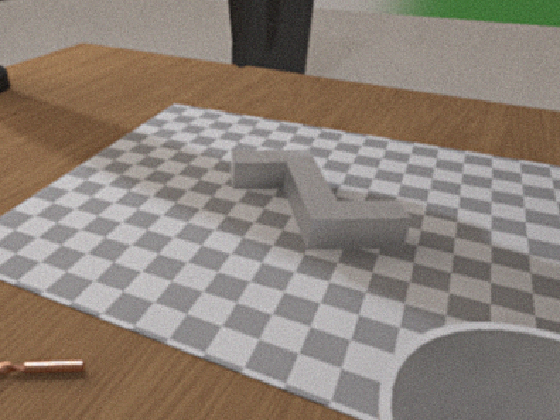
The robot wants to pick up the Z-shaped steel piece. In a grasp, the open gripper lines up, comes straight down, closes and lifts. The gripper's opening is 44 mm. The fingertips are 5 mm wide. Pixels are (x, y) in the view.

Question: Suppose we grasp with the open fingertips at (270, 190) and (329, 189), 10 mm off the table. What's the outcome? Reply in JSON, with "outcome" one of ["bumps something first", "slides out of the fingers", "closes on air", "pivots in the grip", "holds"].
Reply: {"outcome": "holds"}
